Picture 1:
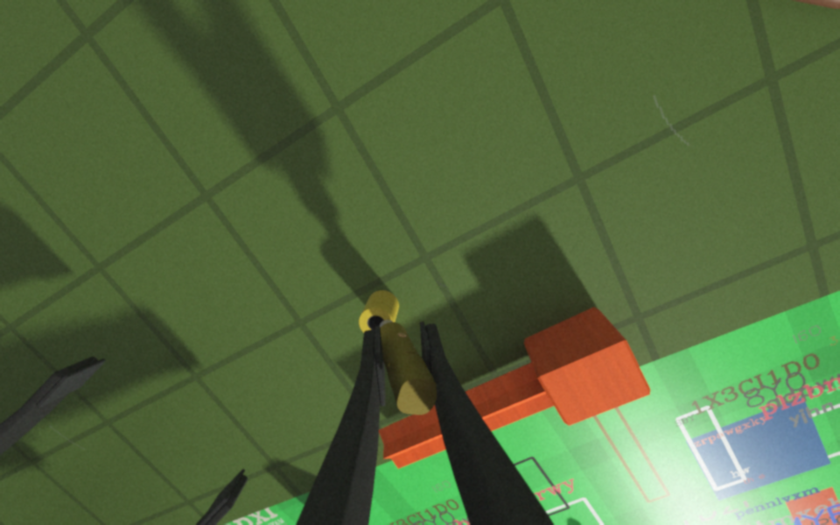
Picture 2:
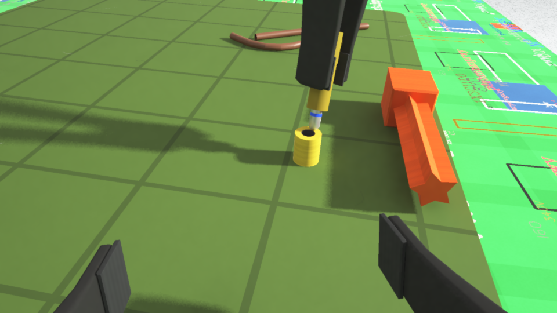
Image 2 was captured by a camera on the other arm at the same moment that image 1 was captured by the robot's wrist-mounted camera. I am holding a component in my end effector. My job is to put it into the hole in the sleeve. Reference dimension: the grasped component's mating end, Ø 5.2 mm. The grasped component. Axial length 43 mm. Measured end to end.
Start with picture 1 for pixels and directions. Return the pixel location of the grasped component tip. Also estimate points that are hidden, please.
(386, 325)

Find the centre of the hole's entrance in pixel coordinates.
(376, 323)

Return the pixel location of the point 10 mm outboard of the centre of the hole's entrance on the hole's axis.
(370, 339)

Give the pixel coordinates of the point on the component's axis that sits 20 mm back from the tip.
(398, 351)

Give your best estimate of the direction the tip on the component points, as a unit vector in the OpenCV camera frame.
[-0.26, -0.21, 0.94]

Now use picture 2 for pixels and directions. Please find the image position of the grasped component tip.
(313, 128)

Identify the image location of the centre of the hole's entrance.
(308, 133)

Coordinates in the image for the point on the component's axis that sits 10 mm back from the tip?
(317, 107)

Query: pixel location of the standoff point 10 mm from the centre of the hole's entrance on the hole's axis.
(310, 113)

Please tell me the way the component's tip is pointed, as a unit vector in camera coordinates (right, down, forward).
[-0.15, 0.95, 0.27]

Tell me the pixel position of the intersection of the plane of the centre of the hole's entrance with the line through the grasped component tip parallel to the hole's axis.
(313, 130)

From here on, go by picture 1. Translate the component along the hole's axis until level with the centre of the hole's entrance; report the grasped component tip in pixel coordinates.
(386, 324)

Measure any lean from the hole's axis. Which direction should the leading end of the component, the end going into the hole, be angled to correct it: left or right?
right

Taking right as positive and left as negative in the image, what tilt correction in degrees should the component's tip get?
16°

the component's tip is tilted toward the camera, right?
no
